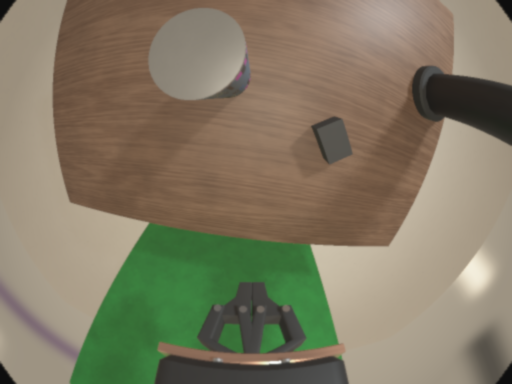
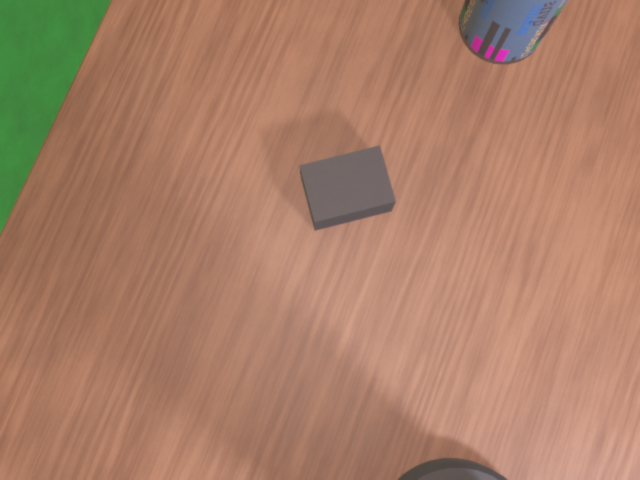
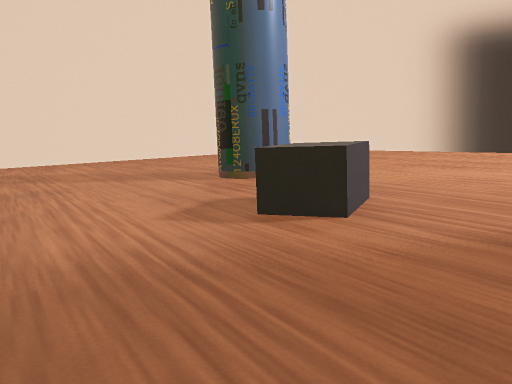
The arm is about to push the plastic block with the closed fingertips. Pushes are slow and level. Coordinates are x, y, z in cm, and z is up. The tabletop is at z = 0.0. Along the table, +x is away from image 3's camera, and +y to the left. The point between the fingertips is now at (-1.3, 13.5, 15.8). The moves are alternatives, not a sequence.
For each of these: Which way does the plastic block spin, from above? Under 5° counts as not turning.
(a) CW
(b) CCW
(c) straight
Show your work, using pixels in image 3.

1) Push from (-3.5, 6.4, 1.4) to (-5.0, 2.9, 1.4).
Center of mass: (317, 174)
Path: (204, 174) to (290, 174)
Looking along the push, its line passes 1.2 cm right of the center of mass.
Pushing on the right turns it counterclockwise.
Answer: b

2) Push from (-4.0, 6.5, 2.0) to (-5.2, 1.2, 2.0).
Center of mass: (317, 174)
Path: (200, 160) to (332, 157)
Looking along the push, its line passes 0.9 cm right of the center of mass.
Pushing on the right turns it counterclockwise.
Answer: b
